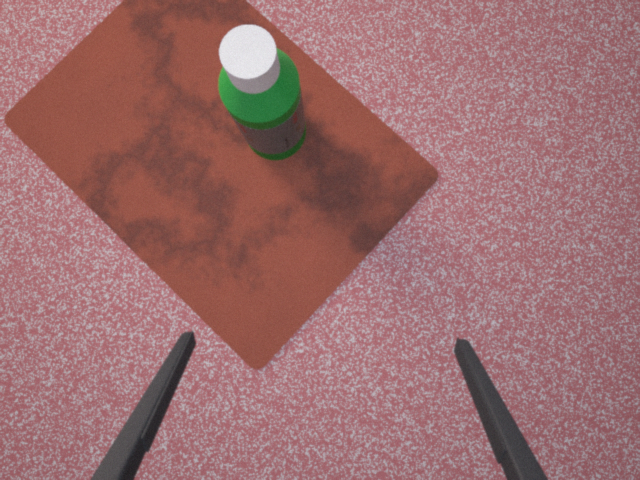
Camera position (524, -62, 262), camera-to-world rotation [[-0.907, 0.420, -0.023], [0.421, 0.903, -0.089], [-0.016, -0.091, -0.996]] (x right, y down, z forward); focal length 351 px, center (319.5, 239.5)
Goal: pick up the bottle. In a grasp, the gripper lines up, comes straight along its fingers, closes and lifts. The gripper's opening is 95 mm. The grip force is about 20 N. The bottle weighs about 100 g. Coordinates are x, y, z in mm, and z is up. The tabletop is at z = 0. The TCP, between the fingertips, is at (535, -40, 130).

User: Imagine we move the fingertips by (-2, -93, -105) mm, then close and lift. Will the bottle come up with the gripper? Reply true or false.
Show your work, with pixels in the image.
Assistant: Open fingertips: (202, 182) and (340, 185)
Their height above the table: 26 mm
Way in: clear.
Between the pads: nothing. They close 27 mm to the side of it.
Answer: false

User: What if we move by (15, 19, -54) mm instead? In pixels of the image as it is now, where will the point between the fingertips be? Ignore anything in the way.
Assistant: (313, 367)

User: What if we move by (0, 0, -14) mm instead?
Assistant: (324, 334)

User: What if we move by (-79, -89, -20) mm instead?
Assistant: (399, 73)

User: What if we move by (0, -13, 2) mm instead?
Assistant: (309, 309)
